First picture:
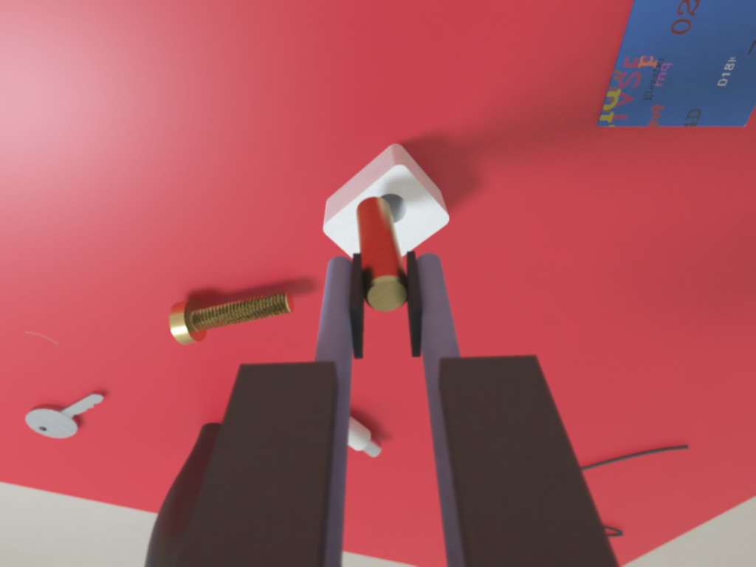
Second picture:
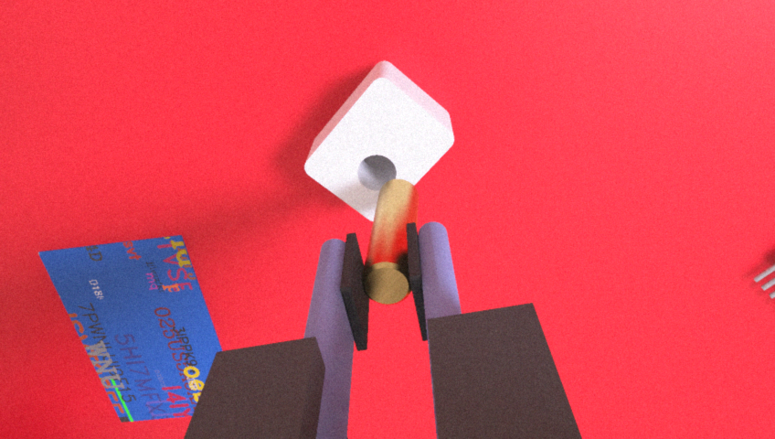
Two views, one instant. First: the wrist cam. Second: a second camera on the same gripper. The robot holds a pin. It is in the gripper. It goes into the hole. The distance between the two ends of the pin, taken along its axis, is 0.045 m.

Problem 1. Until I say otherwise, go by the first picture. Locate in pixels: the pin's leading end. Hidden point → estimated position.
[373, 211]
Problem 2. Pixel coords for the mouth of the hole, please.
[390, 209]
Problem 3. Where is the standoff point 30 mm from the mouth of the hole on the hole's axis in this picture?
[395, 256]
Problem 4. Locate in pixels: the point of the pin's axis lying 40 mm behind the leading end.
[385, 284]
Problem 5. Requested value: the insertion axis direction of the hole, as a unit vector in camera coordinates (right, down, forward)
[-0.03, -0.60, 0.80]
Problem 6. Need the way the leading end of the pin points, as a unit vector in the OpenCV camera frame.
[-0.09, -0.60, 0.80]
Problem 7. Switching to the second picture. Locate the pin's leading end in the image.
[398, 195]
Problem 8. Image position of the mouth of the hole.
[376, 173]
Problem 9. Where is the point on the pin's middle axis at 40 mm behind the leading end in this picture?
[388, 273]
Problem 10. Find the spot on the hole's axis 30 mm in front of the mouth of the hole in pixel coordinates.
[372, 221]
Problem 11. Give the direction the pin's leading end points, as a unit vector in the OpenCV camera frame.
[0.08, -0.48, 0.88]
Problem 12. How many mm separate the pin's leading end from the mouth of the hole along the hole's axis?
9.1 mm
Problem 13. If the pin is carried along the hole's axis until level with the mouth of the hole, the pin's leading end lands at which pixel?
[399, 182]
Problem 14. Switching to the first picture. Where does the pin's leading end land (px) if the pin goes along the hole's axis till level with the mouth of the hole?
[372, 198]
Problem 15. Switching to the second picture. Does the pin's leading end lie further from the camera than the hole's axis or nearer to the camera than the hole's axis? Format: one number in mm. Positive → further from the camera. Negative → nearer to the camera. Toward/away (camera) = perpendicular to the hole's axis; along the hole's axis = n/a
2.6
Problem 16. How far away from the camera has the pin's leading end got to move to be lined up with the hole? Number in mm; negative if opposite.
-2.6
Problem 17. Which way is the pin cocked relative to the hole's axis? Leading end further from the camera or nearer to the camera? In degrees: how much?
nearer, 1 deg
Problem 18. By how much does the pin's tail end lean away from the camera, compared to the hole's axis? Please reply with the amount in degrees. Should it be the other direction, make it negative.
1
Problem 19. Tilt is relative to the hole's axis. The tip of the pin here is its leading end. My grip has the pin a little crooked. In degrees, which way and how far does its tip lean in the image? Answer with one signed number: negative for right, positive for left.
-3°
